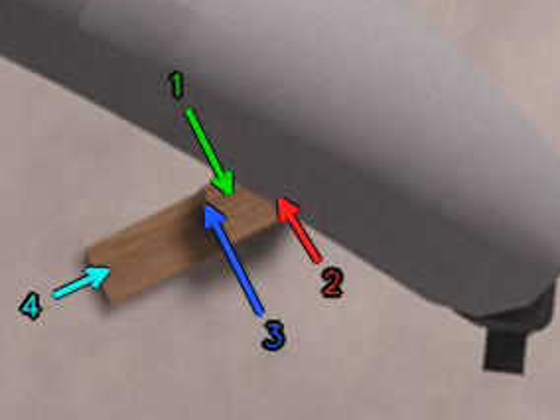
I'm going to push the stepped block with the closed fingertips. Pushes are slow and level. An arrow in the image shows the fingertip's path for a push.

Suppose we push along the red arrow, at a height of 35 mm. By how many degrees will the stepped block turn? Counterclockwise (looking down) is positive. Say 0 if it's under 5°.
18
